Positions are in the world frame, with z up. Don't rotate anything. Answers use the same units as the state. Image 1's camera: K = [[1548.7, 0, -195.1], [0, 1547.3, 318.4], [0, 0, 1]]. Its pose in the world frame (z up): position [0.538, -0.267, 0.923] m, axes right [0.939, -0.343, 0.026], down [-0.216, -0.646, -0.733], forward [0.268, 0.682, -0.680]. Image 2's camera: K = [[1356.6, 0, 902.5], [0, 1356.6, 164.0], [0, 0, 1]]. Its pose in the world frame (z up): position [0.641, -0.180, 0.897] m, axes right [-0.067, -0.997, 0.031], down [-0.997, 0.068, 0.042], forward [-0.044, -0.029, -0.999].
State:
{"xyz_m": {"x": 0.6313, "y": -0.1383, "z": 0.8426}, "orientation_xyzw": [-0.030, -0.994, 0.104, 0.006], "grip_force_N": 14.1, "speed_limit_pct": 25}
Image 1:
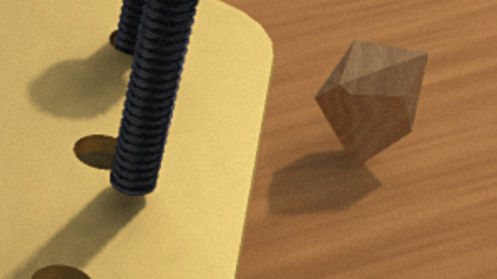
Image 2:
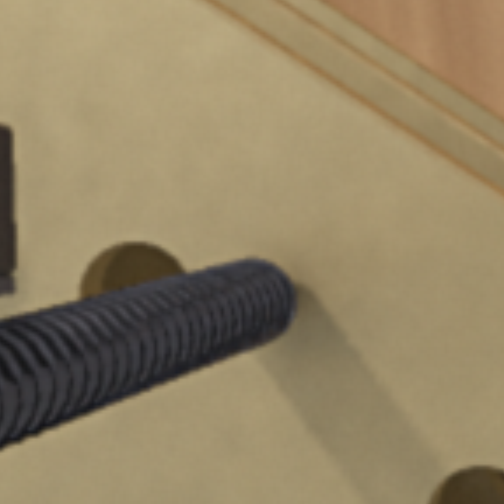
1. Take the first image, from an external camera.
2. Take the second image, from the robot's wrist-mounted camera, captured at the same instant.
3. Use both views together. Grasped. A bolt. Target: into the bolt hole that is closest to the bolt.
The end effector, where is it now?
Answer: {"x": 0.6313, "y": -0.1383, "z": 0.8426}
